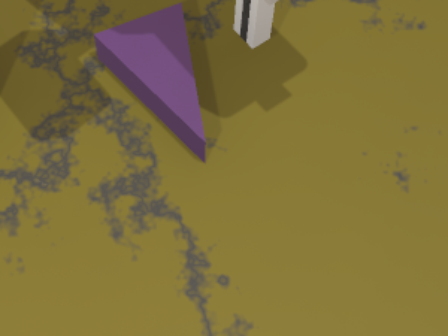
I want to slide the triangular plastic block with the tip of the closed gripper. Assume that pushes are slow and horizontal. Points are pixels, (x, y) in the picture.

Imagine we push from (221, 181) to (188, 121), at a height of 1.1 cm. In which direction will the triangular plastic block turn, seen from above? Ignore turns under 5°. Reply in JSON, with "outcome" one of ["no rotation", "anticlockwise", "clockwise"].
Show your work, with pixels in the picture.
In the picture, it goes mostly up.
The center of mass is at (159, 69).
The push's line passes through the center of mass.
Pushing up, through the center of mass, slides it with almost no turn.
Answer: {"outcome": "no rotation"}
